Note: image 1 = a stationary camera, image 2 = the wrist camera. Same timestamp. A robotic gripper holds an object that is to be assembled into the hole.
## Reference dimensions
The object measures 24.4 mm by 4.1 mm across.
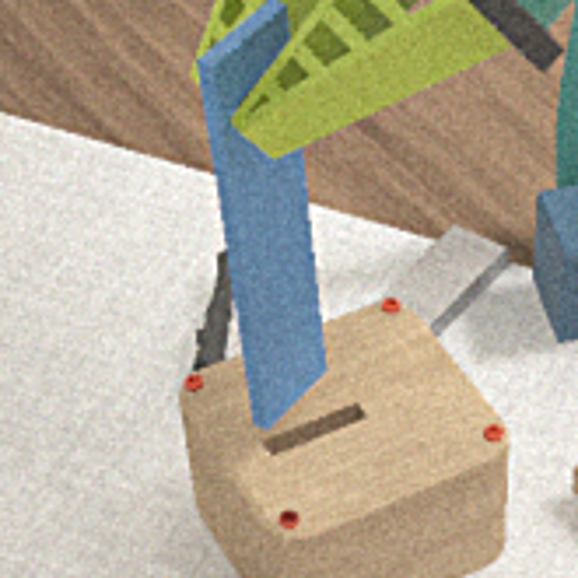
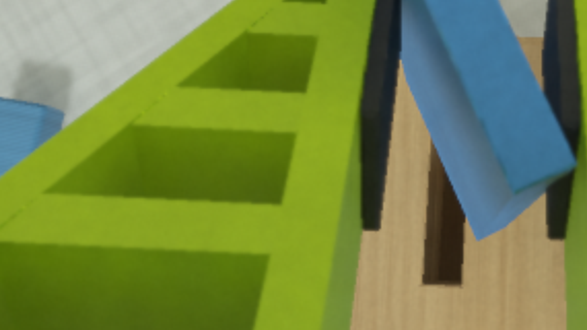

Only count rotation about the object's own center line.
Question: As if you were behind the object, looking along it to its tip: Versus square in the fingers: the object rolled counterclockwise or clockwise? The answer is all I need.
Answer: counterclockwise
